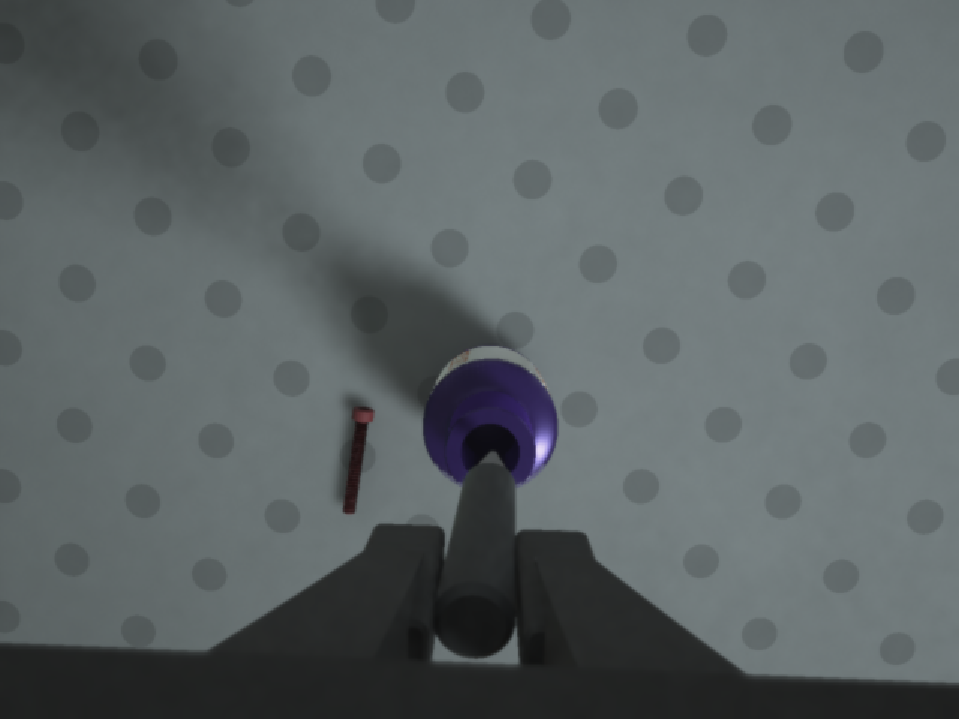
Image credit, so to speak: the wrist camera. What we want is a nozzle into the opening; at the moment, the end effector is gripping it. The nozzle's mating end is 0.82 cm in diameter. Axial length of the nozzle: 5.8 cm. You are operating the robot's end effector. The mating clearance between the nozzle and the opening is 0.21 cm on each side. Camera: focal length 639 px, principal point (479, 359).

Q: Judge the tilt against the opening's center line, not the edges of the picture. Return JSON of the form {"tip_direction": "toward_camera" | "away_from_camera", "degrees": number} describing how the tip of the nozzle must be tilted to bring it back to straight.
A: {"tip_direction": "away_from_camera", "degrees": 2}
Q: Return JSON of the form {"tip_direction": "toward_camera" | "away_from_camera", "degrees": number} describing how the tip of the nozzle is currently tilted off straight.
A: {"tip_direction": "toward_camera", "degrees": 2}
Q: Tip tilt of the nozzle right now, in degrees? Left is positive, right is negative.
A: -2°
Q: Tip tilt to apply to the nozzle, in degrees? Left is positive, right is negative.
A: +2°
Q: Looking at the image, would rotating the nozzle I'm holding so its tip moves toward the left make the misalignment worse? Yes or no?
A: No
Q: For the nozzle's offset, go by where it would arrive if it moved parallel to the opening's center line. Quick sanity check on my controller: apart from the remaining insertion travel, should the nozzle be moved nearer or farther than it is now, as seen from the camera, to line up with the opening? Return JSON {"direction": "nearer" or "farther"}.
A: {"direction": "farther"}
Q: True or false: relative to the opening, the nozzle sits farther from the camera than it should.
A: False
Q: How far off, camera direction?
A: 1.0 mm too close to the camera.
